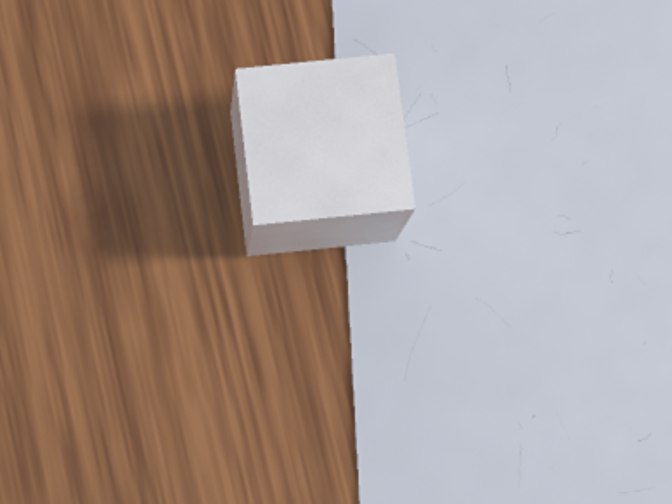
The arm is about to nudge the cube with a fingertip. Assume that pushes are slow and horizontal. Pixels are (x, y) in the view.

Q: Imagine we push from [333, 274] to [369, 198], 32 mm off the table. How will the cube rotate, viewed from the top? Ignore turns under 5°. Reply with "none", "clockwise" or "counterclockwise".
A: counterclockwise
